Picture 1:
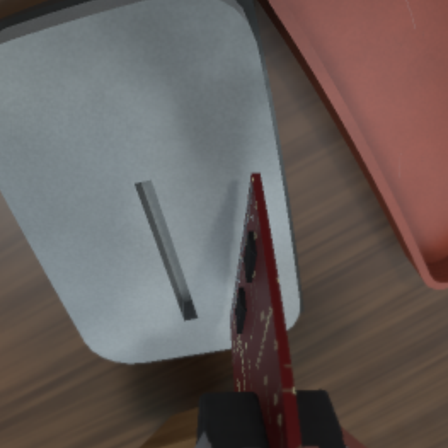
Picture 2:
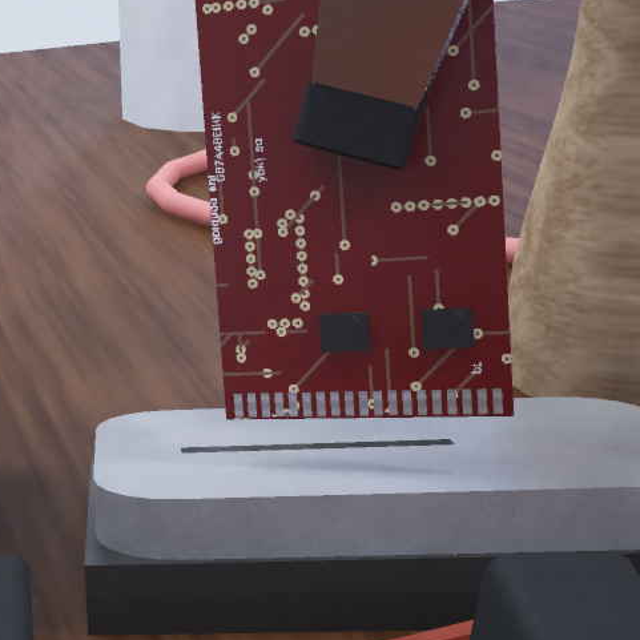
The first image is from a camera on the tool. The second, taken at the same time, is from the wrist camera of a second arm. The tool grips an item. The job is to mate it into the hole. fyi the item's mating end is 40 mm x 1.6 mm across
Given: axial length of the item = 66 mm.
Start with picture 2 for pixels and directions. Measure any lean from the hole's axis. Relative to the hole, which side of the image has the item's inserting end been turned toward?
Right
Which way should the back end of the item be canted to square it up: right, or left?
It should be canted right.
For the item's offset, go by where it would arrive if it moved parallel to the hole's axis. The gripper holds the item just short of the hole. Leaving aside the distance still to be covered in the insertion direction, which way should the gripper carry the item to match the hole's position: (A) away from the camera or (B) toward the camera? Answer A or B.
A
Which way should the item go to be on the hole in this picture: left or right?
left
